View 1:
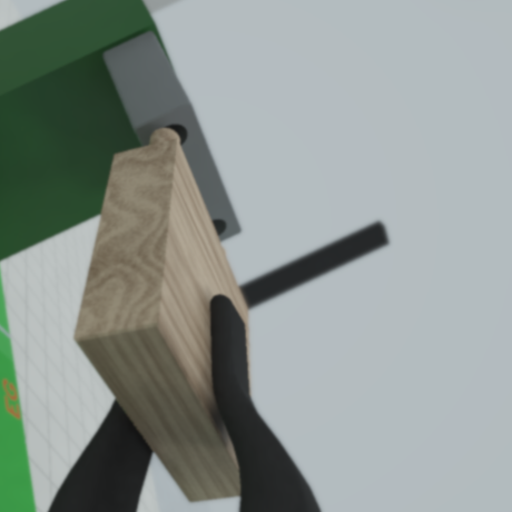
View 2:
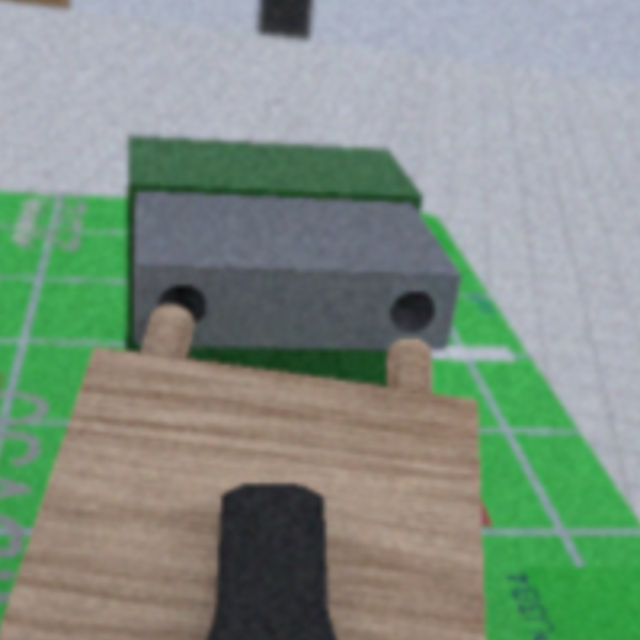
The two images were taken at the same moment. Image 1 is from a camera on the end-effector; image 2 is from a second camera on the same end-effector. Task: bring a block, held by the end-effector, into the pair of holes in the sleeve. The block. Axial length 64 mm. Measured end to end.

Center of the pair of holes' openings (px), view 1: (194, 187)
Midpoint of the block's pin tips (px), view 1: (191, 199)
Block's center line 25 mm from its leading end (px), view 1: (186, 270)
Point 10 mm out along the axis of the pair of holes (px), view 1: (207, 213)
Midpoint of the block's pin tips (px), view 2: (291, 335)
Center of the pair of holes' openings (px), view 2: (299, 309)
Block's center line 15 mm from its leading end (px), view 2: (281, 405)
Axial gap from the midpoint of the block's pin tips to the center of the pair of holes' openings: 5 mm
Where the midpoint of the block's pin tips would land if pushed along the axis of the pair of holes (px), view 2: (287, 321)
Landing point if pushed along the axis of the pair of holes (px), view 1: (184, 186)

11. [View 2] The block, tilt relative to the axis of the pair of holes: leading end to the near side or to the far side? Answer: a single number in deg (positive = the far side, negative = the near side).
-13

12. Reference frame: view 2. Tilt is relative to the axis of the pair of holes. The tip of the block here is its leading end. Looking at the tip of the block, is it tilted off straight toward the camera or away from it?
Toward

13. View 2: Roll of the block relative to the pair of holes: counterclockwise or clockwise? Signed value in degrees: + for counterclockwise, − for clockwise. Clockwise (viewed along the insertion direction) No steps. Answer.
0

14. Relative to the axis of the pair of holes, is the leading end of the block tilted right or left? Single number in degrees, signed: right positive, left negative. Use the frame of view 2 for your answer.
17

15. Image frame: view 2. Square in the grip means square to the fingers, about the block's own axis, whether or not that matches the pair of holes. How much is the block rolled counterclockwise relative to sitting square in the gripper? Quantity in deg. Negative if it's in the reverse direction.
-3

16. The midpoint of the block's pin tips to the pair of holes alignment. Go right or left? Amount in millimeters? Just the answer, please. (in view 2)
2 mm right
